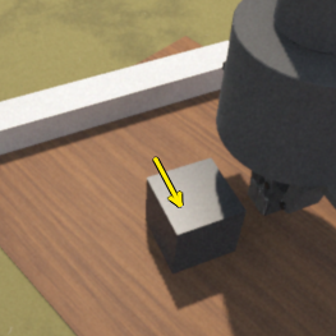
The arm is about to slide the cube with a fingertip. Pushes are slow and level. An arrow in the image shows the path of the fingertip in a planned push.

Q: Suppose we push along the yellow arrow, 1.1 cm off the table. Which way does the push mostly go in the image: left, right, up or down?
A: down

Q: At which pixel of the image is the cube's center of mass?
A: [192, 215]

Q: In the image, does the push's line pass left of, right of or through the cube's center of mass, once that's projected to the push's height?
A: Through it

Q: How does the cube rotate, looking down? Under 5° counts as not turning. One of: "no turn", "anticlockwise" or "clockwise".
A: no turn
